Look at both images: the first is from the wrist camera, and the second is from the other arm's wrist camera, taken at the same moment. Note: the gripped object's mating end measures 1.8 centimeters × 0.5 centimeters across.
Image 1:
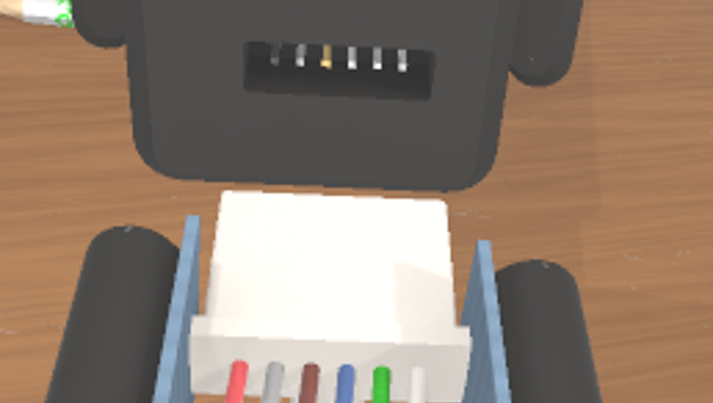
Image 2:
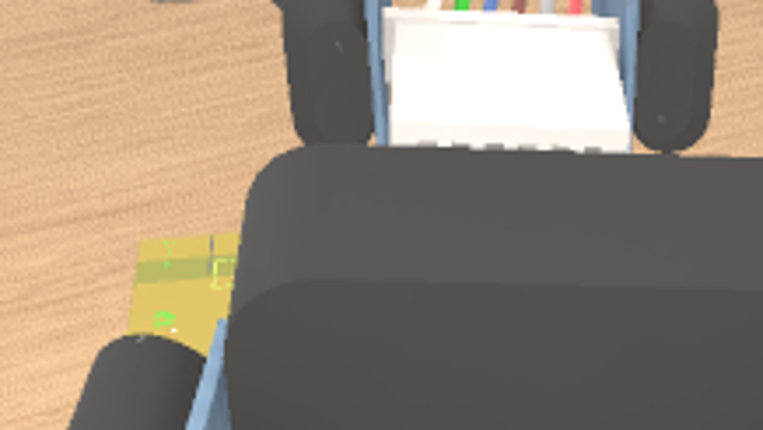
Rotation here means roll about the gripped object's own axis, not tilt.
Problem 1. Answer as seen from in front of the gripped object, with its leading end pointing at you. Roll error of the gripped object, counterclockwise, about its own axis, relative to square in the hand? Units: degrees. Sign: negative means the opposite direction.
-3
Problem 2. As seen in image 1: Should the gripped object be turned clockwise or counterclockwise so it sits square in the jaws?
clockwise
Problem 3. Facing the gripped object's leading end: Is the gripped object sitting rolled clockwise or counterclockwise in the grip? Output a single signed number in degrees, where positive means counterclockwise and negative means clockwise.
-3
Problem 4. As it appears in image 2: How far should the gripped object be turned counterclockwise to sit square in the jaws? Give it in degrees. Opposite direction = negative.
3
